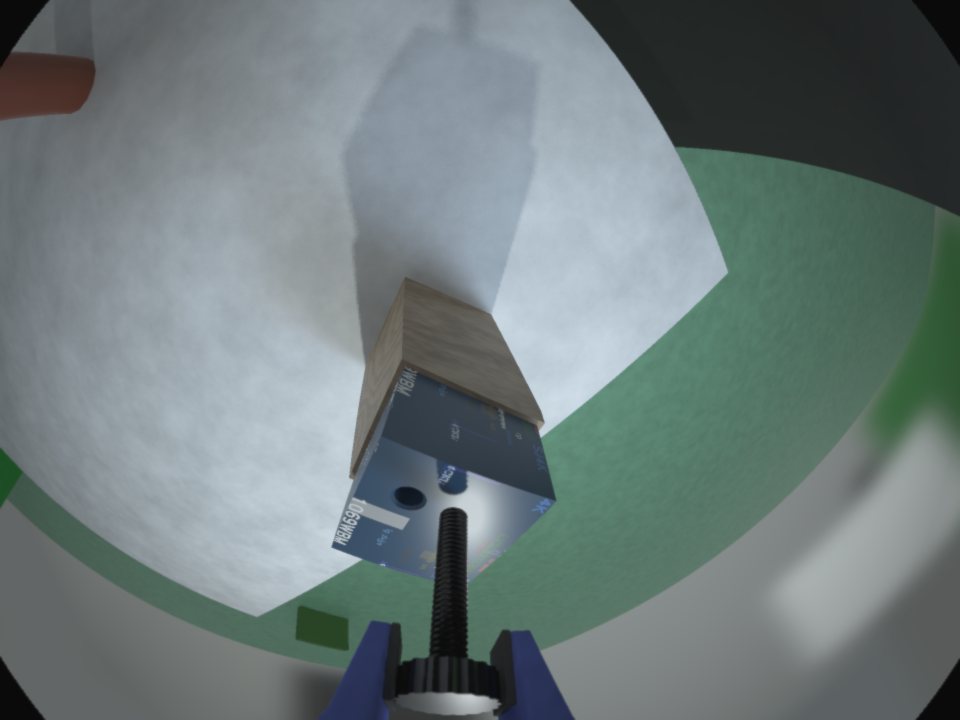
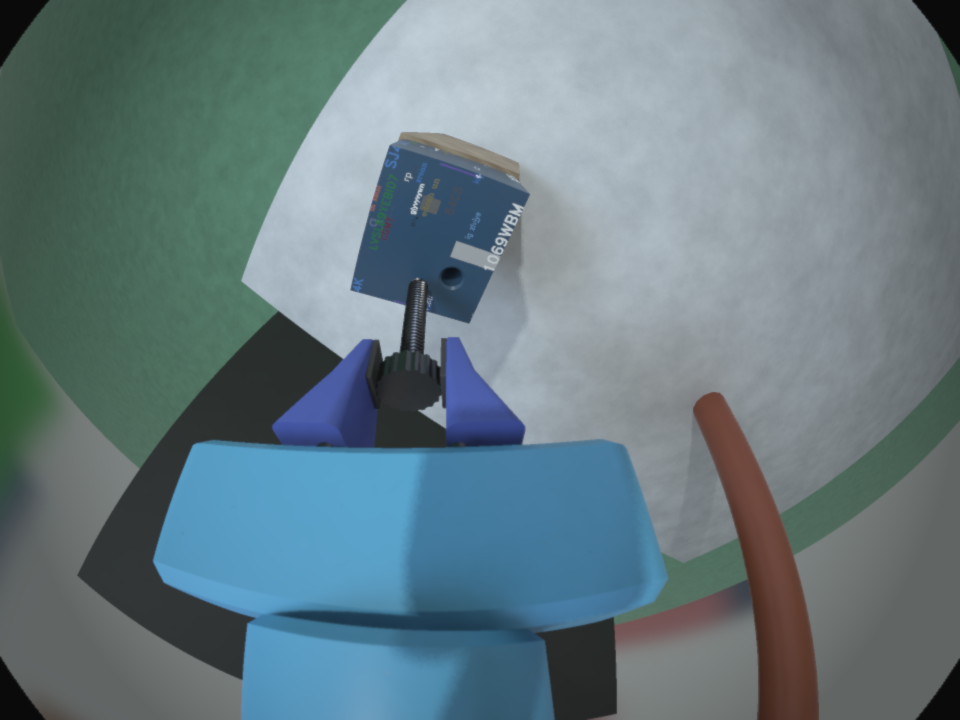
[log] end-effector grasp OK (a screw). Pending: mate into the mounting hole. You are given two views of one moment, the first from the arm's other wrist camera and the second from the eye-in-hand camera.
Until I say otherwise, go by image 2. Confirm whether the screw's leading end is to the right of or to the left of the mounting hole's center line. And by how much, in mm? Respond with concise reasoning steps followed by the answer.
Leading end at [418, 286], mounting hole at [451, 278]
Gap along the axis ≈ 6.4 mm
Pushed straight in, it lands at [419, 280]
Its miss has a component of 32.2 px to the left
Scale that way ≈ 1.97 px/mm
Offset = 32.2 / 1.97 = 16.3 mm
So: left, 16.3 mm

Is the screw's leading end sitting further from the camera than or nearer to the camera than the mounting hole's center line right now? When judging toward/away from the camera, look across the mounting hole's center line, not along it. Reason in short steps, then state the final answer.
Image 2: leading end at [418, 286], mounting hole at [451, 278]
Image 1: leading end at [453, 516], mounting hole at [408, 498]
Let g be the gap along the axis, d the offset away from image 2's camera, and s the offset to the right in image 2
s ≈ -16.4 mm
In image 2 it looks 3.6 mm out along the axis: 0.44 g + 0.89 d + 0.09 s = 3.6
In image 1 it looks 3.3 mm out along the axis: 0.76 g - 0.65 d - 0.01 s = 3.3
Solving: g = 6.3 mm, d = 2.6 mm
So: further

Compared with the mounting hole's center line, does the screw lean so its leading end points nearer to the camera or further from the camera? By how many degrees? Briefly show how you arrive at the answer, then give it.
If it were straight, the screw would be seen about 28° from end-on
It's seen about 34° from end-on
Its rear end leans 34 - 28 = 6° further from the camera, so its leading end points nearer to the camera
So: nearer, 6 deg
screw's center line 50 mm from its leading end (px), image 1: [448, 647]
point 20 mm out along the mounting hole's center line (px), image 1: [400, 543]
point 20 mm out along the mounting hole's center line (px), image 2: [451, 297]
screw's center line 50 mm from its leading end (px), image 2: [411, 358]
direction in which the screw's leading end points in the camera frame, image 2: [-0.08, -0.72, 0.69]
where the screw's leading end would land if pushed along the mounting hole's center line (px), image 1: [454, 502]
